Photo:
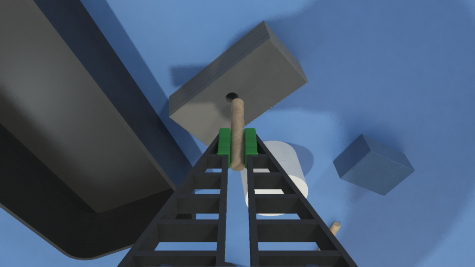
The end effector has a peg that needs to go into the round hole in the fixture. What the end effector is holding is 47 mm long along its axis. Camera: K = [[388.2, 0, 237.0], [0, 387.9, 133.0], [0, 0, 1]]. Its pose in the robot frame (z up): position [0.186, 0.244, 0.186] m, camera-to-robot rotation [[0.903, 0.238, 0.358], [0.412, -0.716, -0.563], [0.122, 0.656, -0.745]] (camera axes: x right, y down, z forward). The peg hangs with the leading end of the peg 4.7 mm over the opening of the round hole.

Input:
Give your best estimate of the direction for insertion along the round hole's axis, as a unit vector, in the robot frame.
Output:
[0.00, 0.00, -1.00]
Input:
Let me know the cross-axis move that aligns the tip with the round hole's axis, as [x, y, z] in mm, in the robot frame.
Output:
[-2.0, -1.3, 0.0]
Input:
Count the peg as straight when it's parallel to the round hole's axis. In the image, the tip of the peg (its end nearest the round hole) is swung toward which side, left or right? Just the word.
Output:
right
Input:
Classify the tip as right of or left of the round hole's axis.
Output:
Right
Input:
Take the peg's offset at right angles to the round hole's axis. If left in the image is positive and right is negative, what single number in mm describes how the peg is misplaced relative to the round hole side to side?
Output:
-2 mm
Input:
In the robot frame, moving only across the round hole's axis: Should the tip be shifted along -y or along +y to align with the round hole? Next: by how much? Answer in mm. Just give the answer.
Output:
1 mm -y
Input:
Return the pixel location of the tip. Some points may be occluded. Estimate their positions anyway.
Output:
(237, 102)
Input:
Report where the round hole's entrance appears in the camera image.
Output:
(231, 98)
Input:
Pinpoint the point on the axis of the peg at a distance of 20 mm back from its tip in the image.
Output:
(237, 127)
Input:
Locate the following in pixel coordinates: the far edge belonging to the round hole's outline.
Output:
(232, 103)
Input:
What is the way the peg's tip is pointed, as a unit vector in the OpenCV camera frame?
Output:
[0.00, -0.66, 0.75]
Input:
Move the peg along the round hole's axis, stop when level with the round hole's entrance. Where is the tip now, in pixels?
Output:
(236, 97)
